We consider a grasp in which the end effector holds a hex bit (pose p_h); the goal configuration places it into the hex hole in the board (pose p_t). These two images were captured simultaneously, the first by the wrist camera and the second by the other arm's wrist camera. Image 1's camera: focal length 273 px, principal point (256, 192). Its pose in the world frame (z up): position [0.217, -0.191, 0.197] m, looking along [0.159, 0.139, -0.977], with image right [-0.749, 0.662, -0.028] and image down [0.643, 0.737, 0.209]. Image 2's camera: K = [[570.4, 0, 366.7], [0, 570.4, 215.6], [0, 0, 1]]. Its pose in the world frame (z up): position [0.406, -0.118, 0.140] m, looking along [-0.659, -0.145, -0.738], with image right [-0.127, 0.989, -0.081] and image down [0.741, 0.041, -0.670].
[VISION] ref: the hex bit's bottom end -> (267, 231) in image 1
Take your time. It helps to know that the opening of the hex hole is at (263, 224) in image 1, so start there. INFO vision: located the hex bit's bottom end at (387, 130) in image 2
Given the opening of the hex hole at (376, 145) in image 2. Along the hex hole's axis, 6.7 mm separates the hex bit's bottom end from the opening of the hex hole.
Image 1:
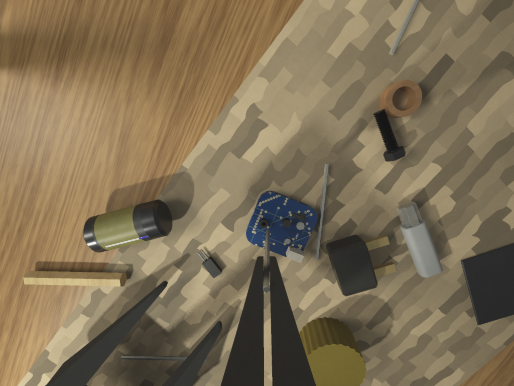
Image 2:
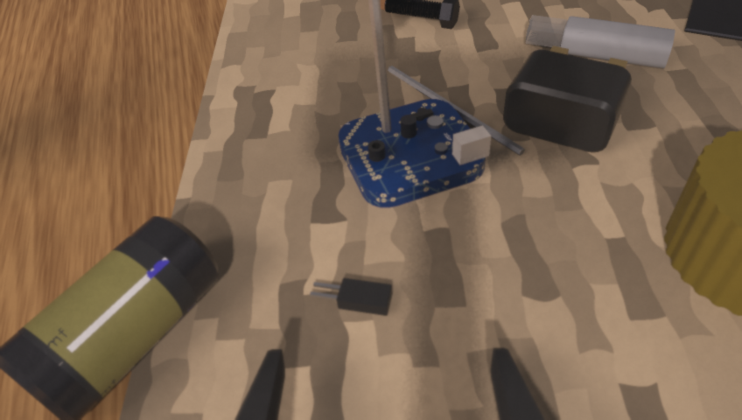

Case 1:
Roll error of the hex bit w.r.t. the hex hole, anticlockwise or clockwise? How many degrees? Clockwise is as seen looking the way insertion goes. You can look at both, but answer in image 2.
Unclear from this view: probably between 12° clockwise and 27° anticlockwise. A closer look or another angle would help.
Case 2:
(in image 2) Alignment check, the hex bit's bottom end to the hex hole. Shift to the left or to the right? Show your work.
Tip at (387, 130), hex hole at (376, 145)
Gap along the axis ≈ 6.7 mm
Pushed straight in, it lands at (388, 145)
Its miss has a component of 11.8 px to the right
Scale that way ≈ 2.92 px/mm
Offset = 11.8 / 2.92 = 4.0 mm
So: Left
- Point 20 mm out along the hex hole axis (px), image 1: (263, 234)
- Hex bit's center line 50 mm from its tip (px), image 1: (266, 264)
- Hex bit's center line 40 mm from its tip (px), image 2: (376, 20)
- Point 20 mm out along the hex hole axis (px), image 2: (371, 97)
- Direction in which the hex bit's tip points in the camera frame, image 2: [0.10, 0.66, 0.74]
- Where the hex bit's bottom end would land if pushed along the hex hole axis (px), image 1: (267, 228)
